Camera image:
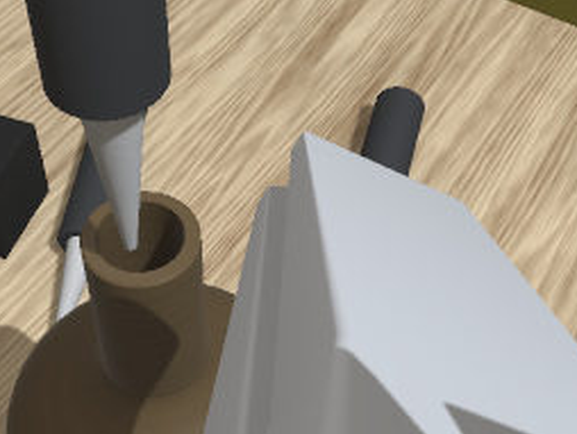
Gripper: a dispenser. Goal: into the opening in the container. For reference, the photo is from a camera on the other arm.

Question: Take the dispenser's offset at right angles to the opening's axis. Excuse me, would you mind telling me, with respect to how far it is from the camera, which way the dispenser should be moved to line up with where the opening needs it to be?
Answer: Farther from the camera

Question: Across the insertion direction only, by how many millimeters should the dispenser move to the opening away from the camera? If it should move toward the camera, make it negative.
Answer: +6.5 mm

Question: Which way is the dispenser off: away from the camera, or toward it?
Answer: toward

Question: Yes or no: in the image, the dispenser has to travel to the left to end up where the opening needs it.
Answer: No

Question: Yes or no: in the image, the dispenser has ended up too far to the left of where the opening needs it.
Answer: Yes

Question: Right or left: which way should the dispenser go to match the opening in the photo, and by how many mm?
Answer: Right, 1.6 mm
